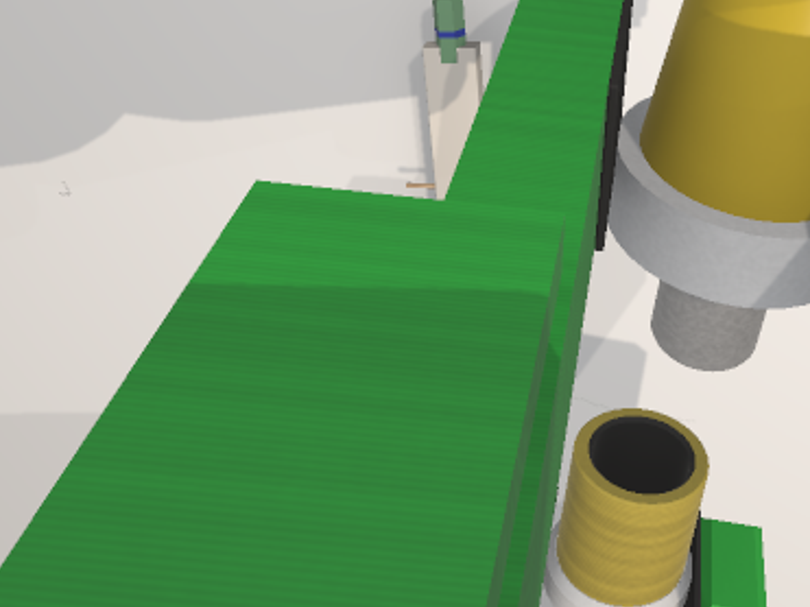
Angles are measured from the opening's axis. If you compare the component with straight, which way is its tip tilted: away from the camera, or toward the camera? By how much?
Away from the camera, 7.2 degrees

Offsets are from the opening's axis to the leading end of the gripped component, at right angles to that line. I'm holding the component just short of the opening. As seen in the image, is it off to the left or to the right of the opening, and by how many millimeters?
To the right, 5 mm

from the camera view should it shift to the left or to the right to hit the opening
to the left

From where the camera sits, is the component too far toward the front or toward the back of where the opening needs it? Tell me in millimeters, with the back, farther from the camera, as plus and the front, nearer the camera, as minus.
-6 mm

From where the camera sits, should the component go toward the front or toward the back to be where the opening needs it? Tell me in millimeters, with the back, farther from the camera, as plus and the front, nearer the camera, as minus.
+6 mm
